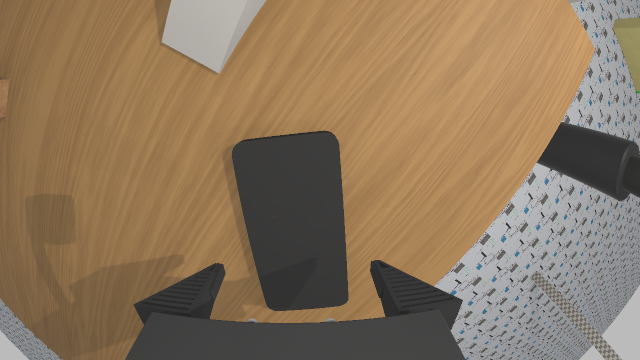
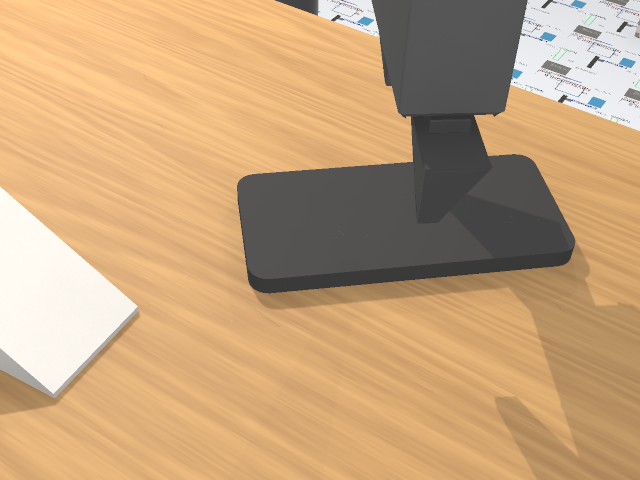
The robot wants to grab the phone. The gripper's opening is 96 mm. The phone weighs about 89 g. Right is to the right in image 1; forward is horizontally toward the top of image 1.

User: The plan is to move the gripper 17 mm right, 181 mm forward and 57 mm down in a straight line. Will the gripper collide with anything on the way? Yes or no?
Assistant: Yes
